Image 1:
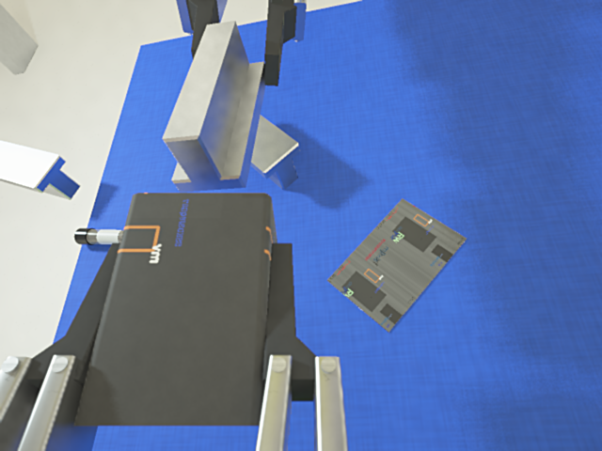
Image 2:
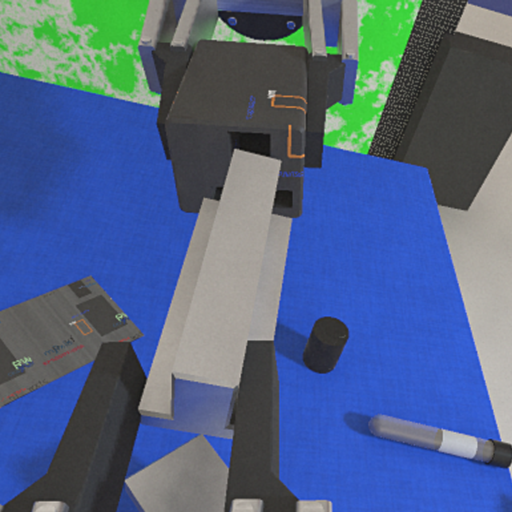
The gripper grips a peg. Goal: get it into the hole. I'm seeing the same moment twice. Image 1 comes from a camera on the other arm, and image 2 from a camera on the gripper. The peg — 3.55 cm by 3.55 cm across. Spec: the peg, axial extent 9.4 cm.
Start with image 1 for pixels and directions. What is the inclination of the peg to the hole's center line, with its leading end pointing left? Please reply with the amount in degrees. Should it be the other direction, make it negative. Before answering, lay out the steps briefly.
Leading end at x=197, y=167
50 mm back along its center line: x=218, y=98
If it were straight, that would be at x=209, y=90
The difference has a component of 9.4 px right
At about 1.97 px/mm, that's 9.4 / 1.97 = 4.8 mm
Its back end leans asin(4.8 / 50) = 6° that way, so its leading end points left
Answer: 6

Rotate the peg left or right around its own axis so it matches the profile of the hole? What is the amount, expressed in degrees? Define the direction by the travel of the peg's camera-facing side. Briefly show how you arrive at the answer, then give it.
Across its leading end, its midline runs from x=164, y=170 to x=231, y=164
Matched to the hole, that would run from x=161, y=165 to x=233, y=169
So it's rolled about 11° left
Answer: right, 11°

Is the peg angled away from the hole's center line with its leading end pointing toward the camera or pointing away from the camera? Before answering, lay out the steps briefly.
Leading end at x=197, y=167
50 mm back along its center line: x=218, y=98
If it were straight, that would be at x=209, y=90
The difference has a component of 5.2 px away from the camera
At about 1.42 px/mm, that's 5.2 / 1.42 = 3.7 mm
Its back end leans asin(3.7 / 50) = 4° that way, so its leading end points toward the camera
Answer: toward

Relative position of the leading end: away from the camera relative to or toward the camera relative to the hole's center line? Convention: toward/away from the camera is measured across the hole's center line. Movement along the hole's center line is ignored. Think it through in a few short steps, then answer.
Image 1: leading end at x=197, y=167, hole at x=200, y=216
Image 2: leading end at x=251, y=190, hole at x=250, y=171
Let g be the gap along the axis, d the offset away from image 1's camera, and s the offset to the right in image 1
s ≈ -4.6 mm
In image 1 it looks 22.4 mm out along the axis: 0.88 g - 0.47 d - 0.01 s = 22.4
In image 2 it looks 6.7 mm out along the axis: 0.55 g + 0.73 d + 0.4 s = 6.7
Solving: g = 22.6 mm, d = -5.3 mm
Answer: toward
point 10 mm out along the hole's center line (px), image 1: x=203, y=197
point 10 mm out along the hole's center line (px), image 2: x=248, y=185
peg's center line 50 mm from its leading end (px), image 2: x=229, y=289
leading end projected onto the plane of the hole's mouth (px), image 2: x=256, y=158
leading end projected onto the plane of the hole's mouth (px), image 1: x=190, y=209

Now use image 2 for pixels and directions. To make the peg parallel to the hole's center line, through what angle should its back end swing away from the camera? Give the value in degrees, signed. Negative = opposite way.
-6

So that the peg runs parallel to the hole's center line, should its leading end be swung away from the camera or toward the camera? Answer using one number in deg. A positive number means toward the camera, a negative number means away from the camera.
-6
